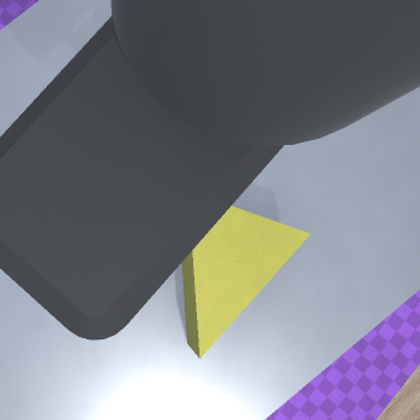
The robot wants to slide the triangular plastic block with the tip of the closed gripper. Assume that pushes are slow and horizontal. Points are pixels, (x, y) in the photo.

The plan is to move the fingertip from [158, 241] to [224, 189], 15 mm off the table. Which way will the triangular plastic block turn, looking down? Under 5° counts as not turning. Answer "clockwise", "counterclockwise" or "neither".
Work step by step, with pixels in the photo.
In the photo, it goes mostly right.
The center of mass is at [223, 260].
The push's line passes above the center of mass.
Pushing right, above the center of mass, turns it clockwise.
Answer: clockwise
